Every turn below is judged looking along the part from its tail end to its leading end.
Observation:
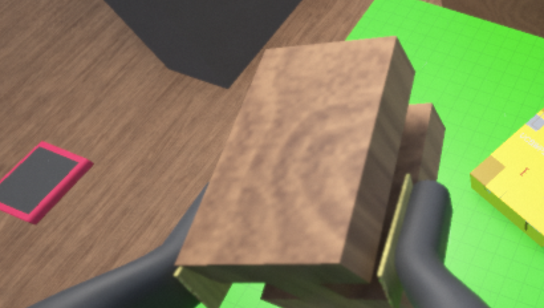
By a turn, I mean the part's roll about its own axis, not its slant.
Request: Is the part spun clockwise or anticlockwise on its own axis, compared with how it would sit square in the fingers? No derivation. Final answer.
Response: anticlockwise
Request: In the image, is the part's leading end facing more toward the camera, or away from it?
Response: away
